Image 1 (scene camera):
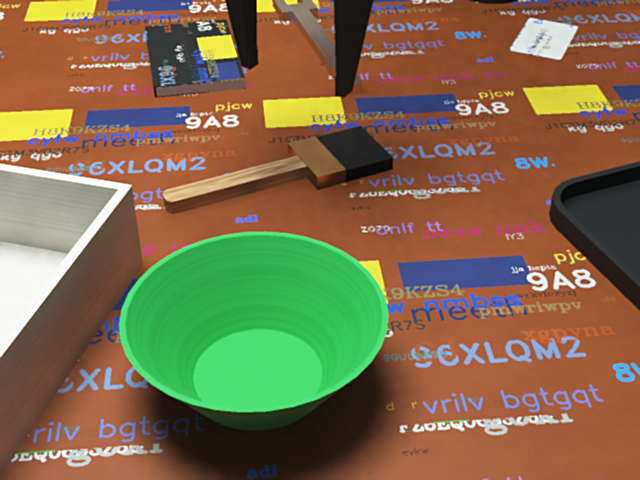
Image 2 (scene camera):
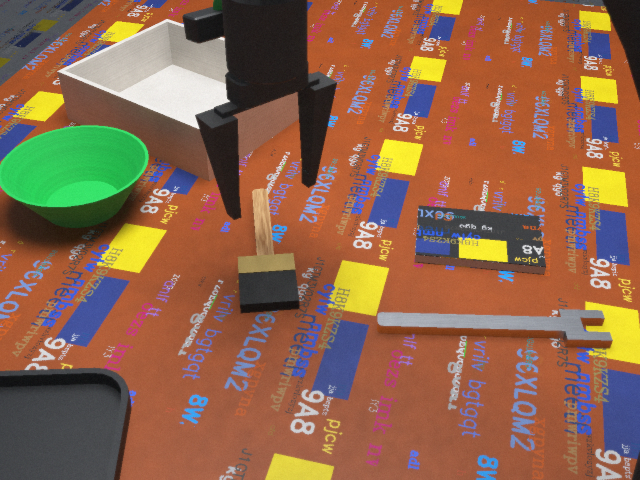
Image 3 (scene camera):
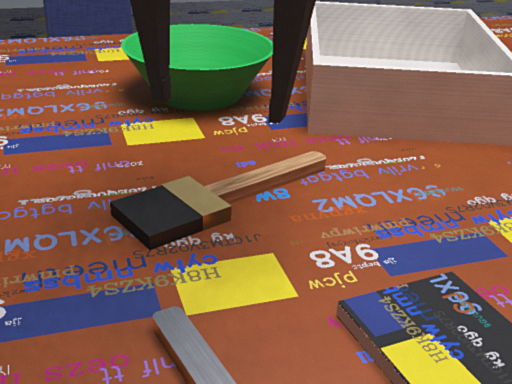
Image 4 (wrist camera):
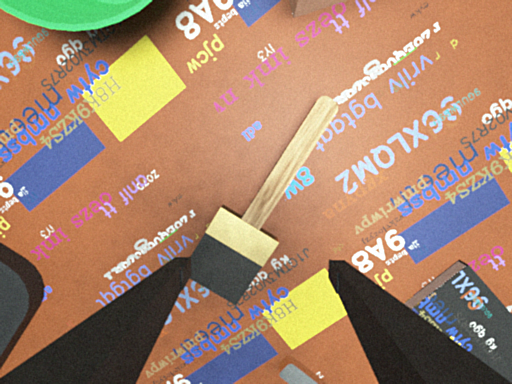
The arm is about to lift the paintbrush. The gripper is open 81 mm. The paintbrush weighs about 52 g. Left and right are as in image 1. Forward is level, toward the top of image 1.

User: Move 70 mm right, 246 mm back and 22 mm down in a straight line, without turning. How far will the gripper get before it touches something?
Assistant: All the way
